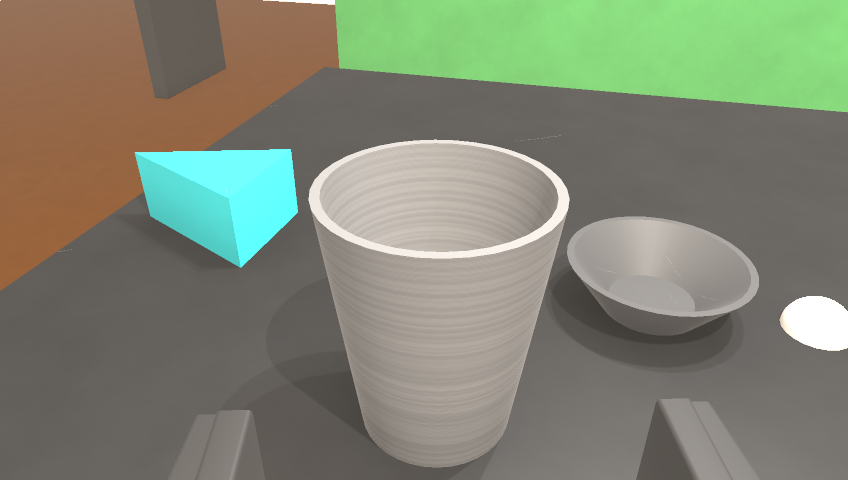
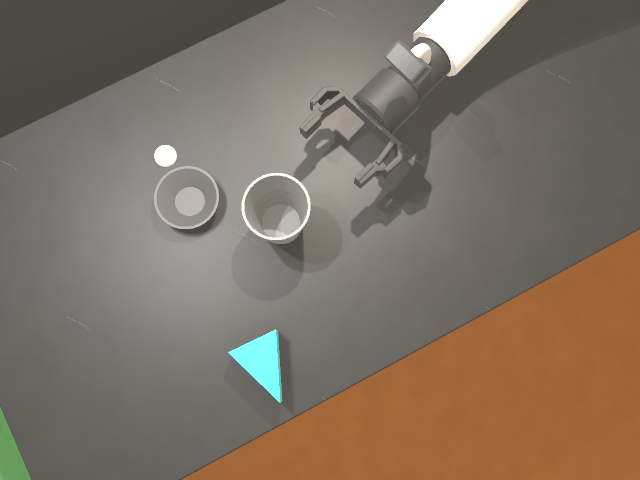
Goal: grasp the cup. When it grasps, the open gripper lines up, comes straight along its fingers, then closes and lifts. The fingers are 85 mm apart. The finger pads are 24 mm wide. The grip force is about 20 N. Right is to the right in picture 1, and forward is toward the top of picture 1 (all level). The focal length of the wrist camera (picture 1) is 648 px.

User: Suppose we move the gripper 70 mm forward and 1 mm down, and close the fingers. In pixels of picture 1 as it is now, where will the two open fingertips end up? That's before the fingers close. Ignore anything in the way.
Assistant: [308, 276] and [578, 270]

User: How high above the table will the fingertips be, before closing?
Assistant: 84 mm

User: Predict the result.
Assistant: It slips out as the fingers close.

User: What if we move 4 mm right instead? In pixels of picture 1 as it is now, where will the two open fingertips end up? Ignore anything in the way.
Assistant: [278, 452] and [662, 441]

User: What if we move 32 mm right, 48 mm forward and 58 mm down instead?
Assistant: [411, 457] and [667, 449]

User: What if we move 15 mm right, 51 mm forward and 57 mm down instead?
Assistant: [359, 447] and [613, 440]

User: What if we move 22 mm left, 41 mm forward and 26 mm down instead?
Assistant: [226, 403] and [514, 396]

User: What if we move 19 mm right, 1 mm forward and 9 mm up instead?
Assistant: [345, 419] and [737, 408]
